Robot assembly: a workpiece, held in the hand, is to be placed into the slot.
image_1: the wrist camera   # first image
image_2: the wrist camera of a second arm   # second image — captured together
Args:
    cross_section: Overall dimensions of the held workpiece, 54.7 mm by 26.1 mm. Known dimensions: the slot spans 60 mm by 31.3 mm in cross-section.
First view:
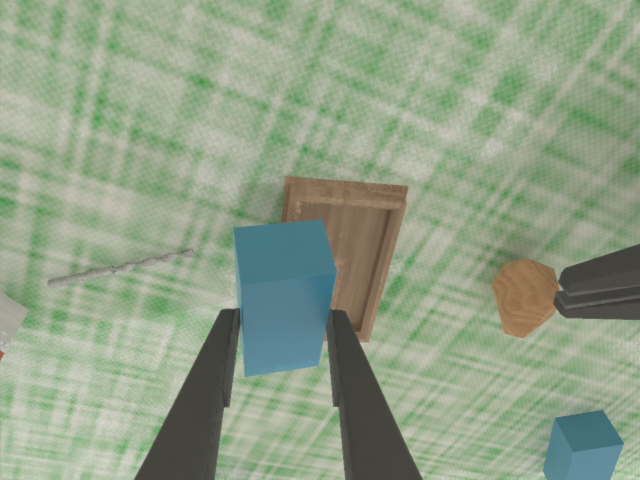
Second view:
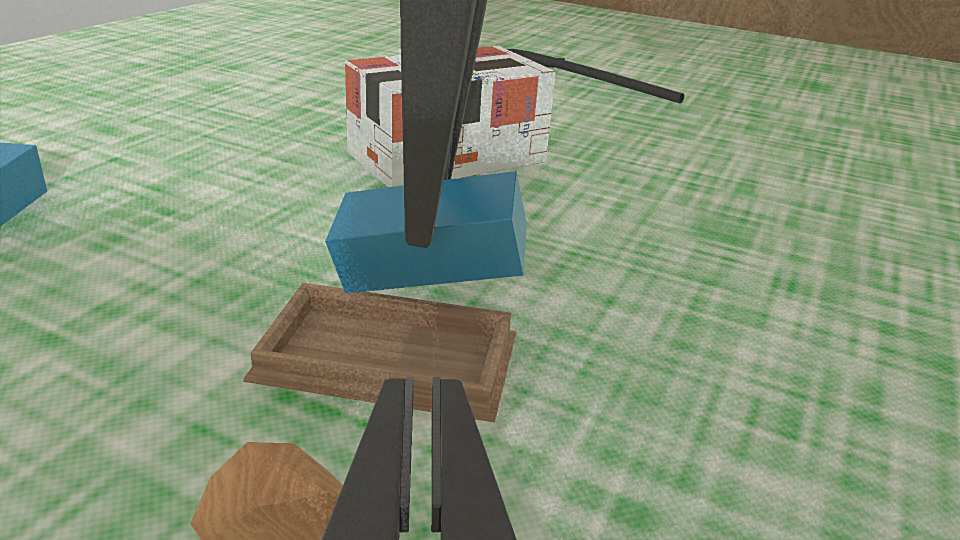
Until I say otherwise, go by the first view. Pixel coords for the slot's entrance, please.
[334, 277]
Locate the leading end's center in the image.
[275, 278]
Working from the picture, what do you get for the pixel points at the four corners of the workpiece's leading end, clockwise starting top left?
[232, 226], [321, 218], [308, 317], [238, 326]
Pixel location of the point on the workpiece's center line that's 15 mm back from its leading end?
[283, 316]
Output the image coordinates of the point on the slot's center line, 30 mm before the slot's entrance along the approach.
[344, 337]
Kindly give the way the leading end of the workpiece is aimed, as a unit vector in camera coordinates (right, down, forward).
[-0.21, -0.75, 0.63]
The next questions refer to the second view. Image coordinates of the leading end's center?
[438, 259]
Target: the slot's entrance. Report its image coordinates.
[388, 331]
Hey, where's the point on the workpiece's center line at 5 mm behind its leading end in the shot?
[434, 246]
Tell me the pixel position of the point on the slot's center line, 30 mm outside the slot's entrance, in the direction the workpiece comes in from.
[387, 241]
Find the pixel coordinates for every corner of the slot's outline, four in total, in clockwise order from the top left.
[310, 290], [496, 317], [478, 379], [269, 346]
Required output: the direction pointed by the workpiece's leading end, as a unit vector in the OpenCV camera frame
[0.19, 0.78, 0.59]
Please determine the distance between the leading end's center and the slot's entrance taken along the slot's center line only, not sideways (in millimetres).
14
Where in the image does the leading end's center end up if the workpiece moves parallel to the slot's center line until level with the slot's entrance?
[436, 296]
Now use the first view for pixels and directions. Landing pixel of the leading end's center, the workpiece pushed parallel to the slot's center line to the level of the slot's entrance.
[275, 253]
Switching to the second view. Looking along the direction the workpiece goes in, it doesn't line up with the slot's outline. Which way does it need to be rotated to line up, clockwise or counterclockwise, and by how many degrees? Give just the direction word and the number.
clockwise 4
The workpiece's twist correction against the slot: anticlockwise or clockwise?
The twist correction is clockwise.
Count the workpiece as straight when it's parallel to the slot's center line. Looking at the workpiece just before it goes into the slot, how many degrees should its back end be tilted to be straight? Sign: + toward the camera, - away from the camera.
-6°
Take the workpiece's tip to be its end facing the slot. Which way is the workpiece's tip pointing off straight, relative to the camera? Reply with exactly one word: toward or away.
away
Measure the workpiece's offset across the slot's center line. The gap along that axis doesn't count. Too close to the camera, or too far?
Too far.
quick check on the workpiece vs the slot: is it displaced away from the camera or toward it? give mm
away from the camera, 20 mm
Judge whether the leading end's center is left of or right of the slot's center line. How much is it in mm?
15 mm right
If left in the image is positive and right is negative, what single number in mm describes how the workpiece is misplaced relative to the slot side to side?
-15 mm
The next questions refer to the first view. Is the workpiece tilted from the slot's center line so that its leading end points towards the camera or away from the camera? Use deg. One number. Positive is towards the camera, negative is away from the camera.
15
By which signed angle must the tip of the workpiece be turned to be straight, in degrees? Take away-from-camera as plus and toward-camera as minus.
+15°
